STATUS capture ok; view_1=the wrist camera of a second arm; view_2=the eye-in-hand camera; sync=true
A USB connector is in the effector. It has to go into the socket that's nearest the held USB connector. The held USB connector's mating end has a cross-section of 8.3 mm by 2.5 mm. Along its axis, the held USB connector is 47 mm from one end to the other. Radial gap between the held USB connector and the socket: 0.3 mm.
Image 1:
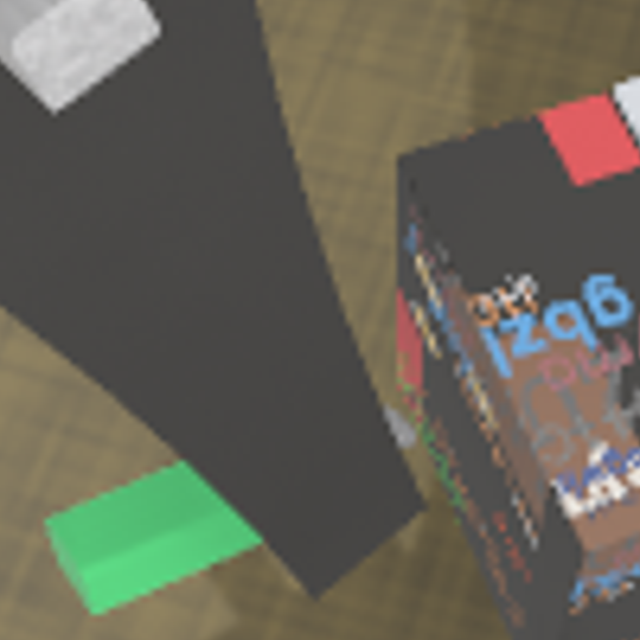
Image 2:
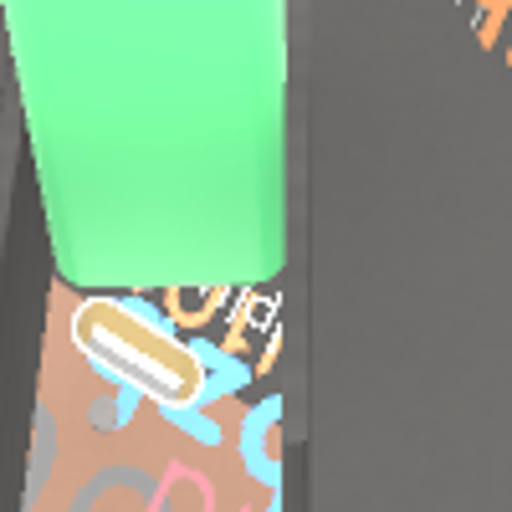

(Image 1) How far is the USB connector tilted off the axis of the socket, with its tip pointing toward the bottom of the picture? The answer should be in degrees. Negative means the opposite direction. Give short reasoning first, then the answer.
Tip at [402, 423]
30 mm back along its center line: [195, 512]
If it were straight, that would be at [183, 496]
The difference has a component of 18.9 px toward the bottom of the picture
At about 7.94 px/mm, that's 18.9 / 7.94 = 2.4 mm
Its rear end leans asin(2.4 / 30) = 5° that way, so its tip points toward the top of the picture
So: -5

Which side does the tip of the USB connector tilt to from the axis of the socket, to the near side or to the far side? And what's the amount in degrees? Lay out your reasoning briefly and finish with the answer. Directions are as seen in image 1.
If it were straight, the USB connector would be seen about 80° from end-on
It's seen about 70° from end-on
Its rear end leans 80 - 70 = 10° to the near side, so its tip points to the far side
So: 10° to the far side

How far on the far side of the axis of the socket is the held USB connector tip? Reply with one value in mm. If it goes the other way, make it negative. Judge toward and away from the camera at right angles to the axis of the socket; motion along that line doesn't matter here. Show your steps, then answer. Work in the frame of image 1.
Image 1: tip at [402, 423], socket at [481, 398]
Image 2: tip at [180, 267], socket at [138, 351]
Let g be the gap along the axis, d the offset away from image 1's camera, and s the offset downward in image 1
s ≈ -0.3 mm
In image 1 it looks 10.8 mm out along the axis: 0.98 g + 0.22 d = 10.8
In image 2 it looks 5.0 mm out along the axis: 0.4 g + 0.73 d + 0.55 s = 5.0
Solving: g = 10.8 mm, d = 1.2 mm
So: 1.2

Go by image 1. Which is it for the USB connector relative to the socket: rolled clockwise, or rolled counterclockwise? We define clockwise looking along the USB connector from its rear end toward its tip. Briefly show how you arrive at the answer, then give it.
Across its tip, its midline runs from [401, 415] to [403, 430]
Matched to the socket, that would run from [403, 418] to [401, 427]
So it's rolled about 28° counterclockwise
So: Counterclockwise
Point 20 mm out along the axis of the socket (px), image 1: [338, 447]
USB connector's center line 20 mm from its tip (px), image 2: [163, 121]
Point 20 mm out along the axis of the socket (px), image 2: [183, 203]
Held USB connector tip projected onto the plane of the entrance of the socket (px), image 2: [156, 344]
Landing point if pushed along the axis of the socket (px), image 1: [479, 396]

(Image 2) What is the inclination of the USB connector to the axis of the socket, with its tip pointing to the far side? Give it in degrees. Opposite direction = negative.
6

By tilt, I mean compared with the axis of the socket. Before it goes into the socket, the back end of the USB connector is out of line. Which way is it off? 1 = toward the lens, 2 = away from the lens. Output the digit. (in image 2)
1
